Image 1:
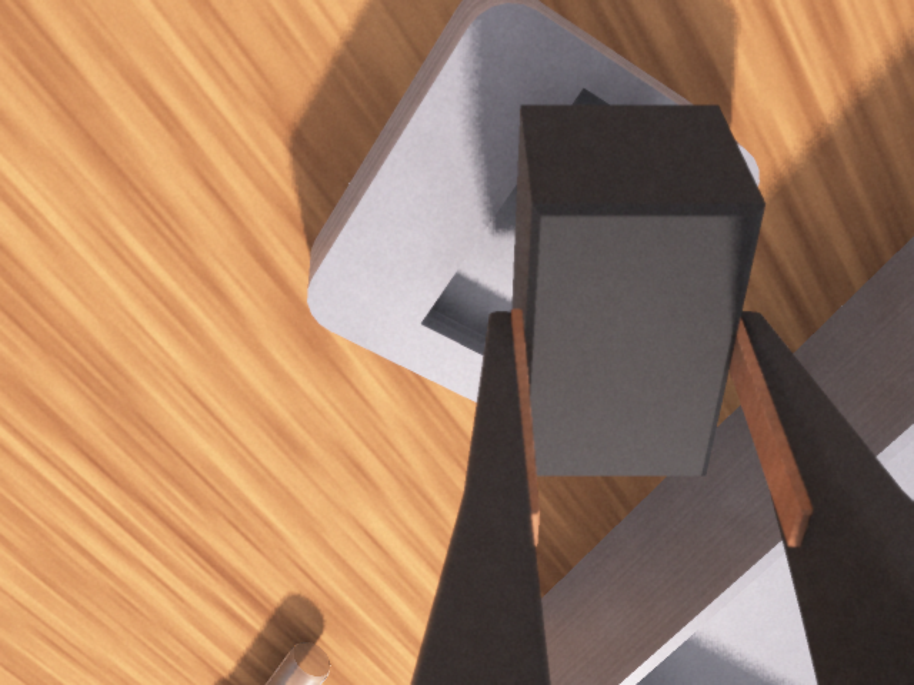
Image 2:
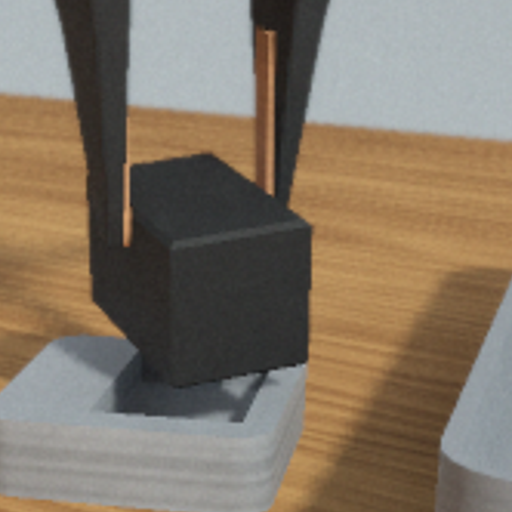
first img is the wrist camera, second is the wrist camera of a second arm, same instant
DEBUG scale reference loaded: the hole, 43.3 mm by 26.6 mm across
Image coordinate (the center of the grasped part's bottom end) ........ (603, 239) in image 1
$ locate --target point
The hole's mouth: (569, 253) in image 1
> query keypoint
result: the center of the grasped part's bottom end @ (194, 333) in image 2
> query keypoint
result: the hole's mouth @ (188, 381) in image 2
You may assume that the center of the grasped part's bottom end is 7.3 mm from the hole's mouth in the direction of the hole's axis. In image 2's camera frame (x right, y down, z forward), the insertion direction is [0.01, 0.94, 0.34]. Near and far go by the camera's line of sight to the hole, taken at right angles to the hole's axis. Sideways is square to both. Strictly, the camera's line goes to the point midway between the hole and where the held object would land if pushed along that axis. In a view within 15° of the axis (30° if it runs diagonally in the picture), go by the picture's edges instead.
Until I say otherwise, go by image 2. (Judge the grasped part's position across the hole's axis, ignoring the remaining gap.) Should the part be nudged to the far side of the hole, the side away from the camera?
No
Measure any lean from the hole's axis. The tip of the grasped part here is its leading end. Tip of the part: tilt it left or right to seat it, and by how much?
Left by 2°
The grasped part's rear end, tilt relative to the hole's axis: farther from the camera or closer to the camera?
Closer
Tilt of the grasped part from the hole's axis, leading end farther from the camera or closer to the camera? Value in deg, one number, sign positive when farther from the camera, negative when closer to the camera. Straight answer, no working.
9
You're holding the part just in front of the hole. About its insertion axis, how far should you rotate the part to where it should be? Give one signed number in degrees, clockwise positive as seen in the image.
+33°
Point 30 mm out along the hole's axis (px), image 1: (613, 355)
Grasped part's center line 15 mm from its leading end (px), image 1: (616, 301)
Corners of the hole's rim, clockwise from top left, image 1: (583, 87), (726, 180), (557, 393), (420, 323)
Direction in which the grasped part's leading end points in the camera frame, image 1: [0.00, -0.62, 0.79]
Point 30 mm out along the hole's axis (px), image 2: (192, 217)
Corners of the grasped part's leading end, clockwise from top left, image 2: (97, 305), (211, 285), (300, 365), (175, 389)
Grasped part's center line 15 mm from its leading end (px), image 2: (193, 257)
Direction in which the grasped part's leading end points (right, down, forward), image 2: [0.06, 0.87, 0.48]
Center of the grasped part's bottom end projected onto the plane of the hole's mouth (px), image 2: (193, 371)
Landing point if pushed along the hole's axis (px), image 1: (593, 219)
